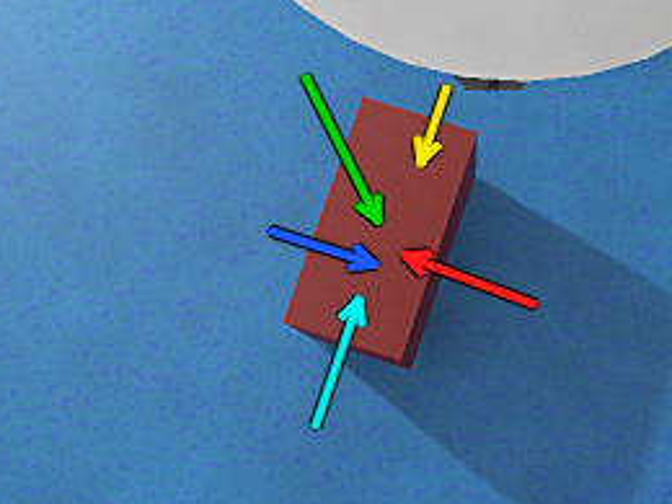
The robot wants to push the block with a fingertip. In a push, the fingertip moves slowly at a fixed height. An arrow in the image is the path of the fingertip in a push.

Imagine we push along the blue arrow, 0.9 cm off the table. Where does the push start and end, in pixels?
From [272, 231] to [373, 264]

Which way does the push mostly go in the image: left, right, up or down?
right

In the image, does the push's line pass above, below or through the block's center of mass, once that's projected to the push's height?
Below it

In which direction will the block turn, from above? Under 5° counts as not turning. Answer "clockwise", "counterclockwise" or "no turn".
counterclockwise
